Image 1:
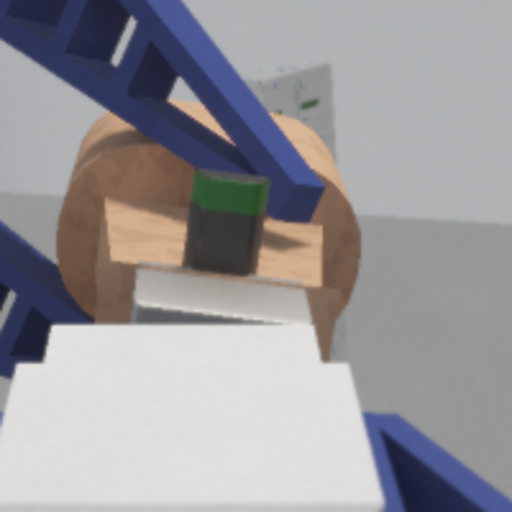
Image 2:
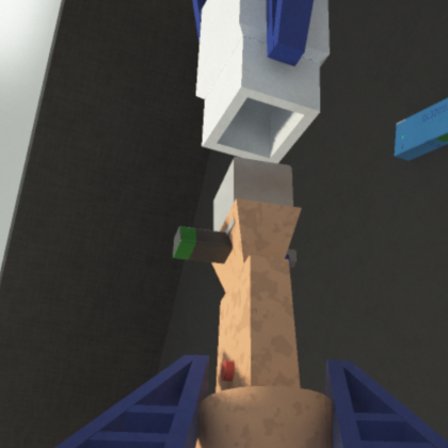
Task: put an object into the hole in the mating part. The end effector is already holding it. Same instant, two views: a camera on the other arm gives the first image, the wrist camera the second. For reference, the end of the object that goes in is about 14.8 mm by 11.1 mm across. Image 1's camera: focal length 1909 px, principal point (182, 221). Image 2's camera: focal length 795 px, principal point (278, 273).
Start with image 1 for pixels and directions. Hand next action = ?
Tilt the object's rear end 2.1° towards the camera, pivoting on its leading end. Turn it 7.5° clockwise, as seen from its rear end. Move the object 0.0026 m left. Then push it straight in.
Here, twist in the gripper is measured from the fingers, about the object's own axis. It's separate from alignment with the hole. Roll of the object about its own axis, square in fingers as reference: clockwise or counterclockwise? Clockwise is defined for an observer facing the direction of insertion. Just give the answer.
clockwise
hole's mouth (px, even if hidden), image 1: (182, 423)
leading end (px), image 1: (214, 376)
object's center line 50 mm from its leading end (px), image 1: (208, 239)
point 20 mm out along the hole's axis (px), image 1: (182, 342)
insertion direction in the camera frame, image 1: [0.00, 0.25, -0.97]
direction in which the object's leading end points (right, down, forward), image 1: [0.00, 0.22, -0.98]
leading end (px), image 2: (251, 181)
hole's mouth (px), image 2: (259, 129)
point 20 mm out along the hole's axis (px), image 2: (257, 217)
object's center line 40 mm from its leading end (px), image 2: (254, 382)
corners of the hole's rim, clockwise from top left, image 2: (247, 97), (304, 115), (269, 158), (216, 143)
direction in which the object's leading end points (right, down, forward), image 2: [-0.03, -0.90, 0.44]
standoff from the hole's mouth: 0.0105 m
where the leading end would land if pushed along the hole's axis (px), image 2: (252, 136)
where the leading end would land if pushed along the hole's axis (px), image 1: (216, 421)
